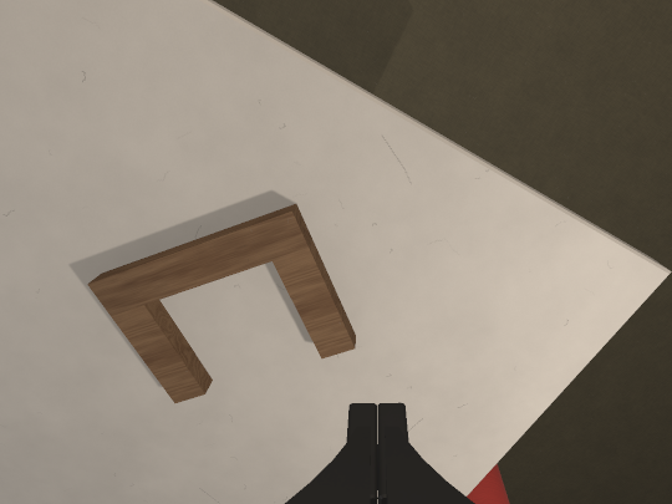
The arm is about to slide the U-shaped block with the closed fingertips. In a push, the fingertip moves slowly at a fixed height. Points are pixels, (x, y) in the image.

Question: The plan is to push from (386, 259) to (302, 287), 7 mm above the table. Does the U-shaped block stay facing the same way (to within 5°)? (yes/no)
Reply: yes
